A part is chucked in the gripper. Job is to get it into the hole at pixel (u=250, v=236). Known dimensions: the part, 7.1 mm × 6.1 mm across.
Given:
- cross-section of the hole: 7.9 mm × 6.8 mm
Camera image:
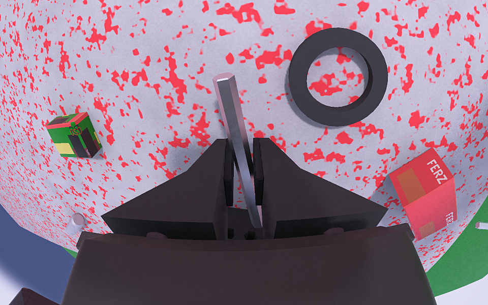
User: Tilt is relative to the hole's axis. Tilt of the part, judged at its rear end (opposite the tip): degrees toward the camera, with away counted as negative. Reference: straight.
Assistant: 3°

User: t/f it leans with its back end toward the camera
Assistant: true

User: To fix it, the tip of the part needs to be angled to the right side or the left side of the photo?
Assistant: It needs to be angled to the left side.

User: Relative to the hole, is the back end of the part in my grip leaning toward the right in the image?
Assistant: No

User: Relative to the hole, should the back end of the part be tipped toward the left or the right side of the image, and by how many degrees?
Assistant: Toward the right side, 12 degrees

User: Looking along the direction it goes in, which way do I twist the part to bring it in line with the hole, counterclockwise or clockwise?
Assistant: Twist it 9° clockwise.

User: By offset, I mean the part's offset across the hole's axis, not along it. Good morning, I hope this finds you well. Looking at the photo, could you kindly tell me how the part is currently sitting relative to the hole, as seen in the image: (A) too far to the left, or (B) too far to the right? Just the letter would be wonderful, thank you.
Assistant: B

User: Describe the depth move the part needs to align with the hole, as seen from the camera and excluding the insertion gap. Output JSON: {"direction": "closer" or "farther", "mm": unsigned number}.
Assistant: {"direction": "closer", "mm": 4.4}

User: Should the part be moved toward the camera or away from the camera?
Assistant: toward the camera

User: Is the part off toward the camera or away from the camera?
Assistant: away from the camera
